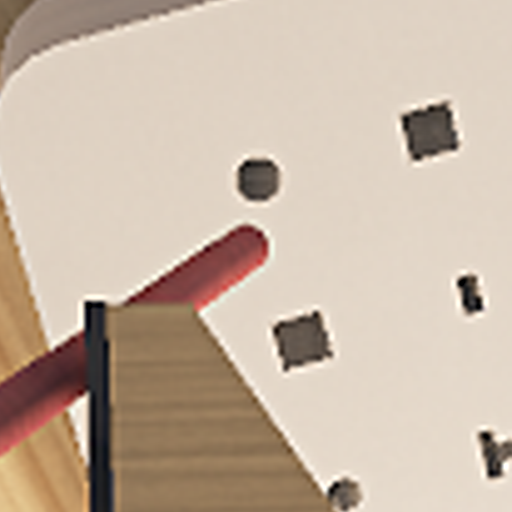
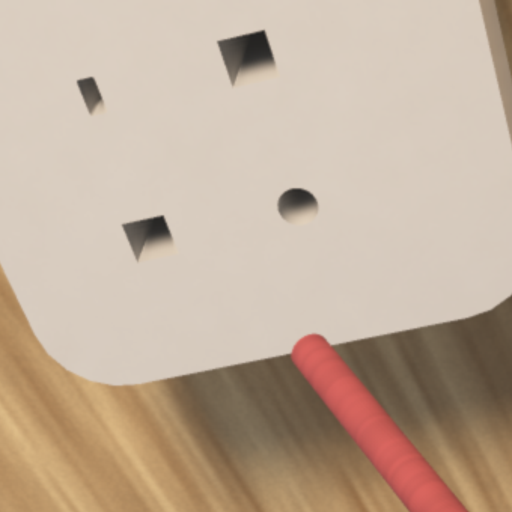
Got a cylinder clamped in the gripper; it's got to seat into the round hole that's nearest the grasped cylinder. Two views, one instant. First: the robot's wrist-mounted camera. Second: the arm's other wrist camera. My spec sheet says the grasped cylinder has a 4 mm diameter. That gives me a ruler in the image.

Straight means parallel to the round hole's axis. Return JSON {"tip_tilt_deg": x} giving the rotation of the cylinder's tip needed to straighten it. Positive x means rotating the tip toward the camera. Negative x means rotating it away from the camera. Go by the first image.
{"tip_tilt_deg": 10.5}
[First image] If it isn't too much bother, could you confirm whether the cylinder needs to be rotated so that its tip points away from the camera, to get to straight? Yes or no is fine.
No
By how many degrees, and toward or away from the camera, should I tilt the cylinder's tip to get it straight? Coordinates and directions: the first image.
10.5 degrees, toward the camera.
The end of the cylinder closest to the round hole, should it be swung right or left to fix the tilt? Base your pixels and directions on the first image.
It should be swung left.
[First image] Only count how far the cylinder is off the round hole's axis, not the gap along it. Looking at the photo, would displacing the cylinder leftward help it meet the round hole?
No
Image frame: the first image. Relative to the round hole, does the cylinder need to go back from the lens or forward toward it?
Back from the lens, 3 mm.
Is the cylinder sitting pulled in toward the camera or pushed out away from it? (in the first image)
Pulled in toward the camera, 3 mm.
